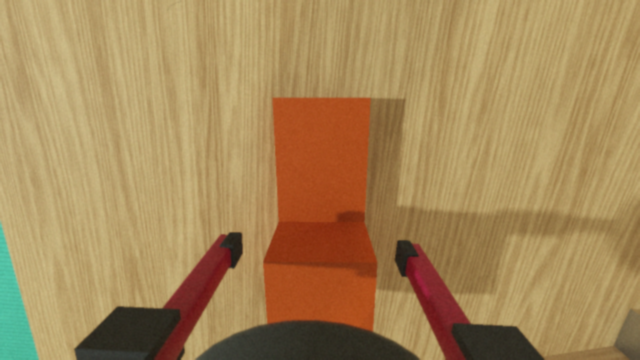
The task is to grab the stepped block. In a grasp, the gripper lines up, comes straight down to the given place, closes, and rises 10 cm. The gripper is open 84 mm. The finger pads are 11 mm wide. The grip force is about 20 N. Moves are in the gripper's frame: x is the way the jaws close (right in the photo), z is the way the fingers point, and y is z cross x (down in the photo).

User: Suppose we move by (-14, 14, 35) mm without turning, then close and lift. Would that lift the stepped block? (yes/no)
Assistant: no

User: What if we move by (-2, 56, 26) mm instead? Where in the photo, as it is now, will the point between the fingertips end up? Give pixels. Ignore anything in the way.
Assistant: (313, 297)

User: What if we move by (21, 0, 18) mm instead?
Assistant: (354, 233)

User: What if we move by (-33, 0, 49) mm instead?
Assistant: (275, 209)

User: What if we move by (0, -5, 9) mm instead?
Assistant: (319, 230)
